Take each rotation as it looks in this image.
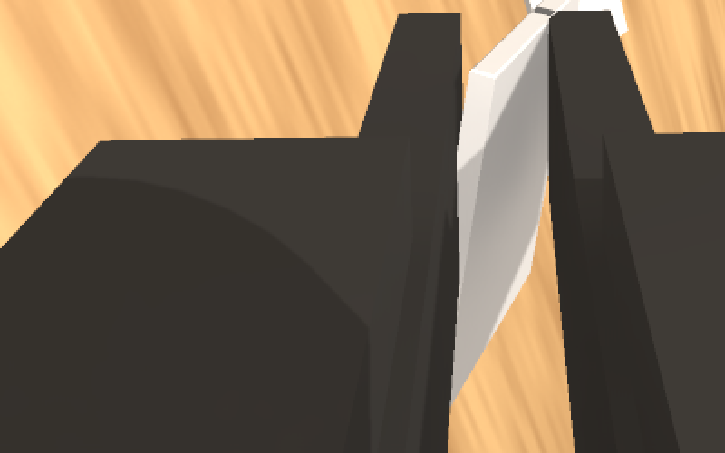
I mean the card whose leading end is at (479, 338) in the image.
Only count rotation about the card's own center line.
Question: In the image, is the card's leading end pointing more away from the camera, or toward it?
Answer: Away

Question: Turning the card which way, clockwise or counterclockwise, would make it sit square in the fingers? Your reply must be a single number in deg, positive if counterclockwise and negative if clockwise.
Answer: 20

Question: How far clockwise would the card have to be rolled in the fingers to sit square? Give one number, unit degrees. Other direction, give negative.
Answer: -20
